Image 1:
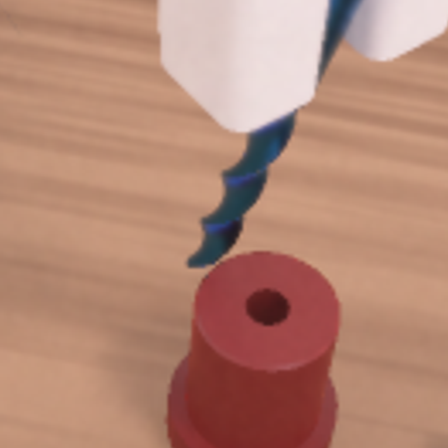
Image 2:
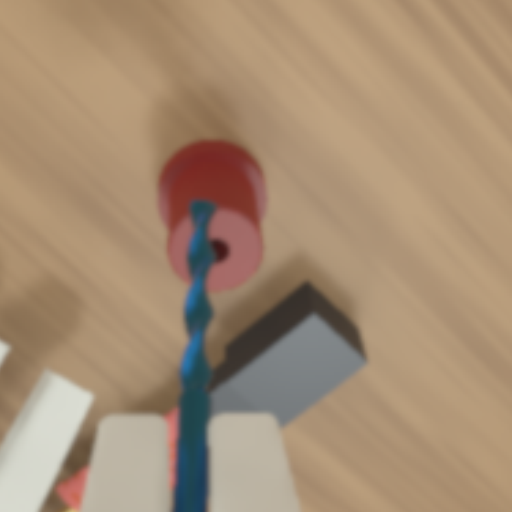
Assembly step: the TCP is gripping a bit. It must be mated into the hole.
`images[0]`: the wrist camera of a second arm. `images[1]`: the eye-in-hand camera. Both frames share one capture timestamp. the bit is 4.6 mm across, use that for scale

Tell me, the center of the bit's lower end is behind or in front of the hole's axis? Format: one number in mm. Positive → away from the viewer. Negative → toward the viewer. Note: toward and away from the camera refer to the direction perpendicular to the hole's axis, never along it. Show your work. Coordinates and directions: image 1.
Image 1: leading end at (204, 258), hole at (267, 307)
Image 2: leading end at (203, 204), hole at (215, 251)
Let g be the gap along the axis, d the offset away from image 1's camera, and s the offset to the right in image 1
s ≈ -7.5 mm
In image 1 it looks 4.2 mm out along the axis: 0.59 g + 0.81 d + 0.03 s = 4.2
In image 2 it looks -7.7 mm out along the axis: 0.47 g - 0.61 d + 0.64 s = -7.7
Solving: g = 0.5 mm, d = 5.1 mm
Final answer: 5.1
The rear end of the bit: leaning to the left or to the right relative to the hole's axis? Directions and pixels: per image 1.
Right
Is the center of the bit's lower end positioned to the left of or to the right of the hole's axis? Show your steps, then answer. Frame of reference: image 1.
Leading end at (204, 258), hole at (267, 307)
Gap along the axis ≈ 0.4 mm
Pushed straight in, it lands at (204, 260)
Its miss has a component of 68.6 px to the left
Scale that way ≈ 9.2 px/mm
Offset = 68.6 / 9.2 = 7.5 mm
Final answer: Left
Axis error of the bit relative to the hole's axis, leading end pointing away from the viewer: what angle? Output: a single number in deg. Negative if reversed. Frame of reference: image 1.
14
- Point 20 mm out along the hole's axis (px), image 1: (286, 188)
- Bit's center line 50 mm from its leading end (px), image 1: (317, 25)
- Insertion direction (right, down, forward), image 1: [-0.03, 0.64, 0.77]
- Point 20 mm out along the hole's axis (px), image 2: (219, 314)
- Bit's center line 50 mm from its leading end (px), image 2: (192, 460)
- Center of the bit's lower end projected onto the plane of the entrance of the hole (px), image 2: (203, 203)
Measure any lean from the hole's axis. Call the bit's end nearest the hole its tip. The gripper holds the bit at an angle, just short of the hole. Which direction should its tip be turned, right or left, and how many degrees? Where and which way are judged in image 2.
Left, 4 degrees
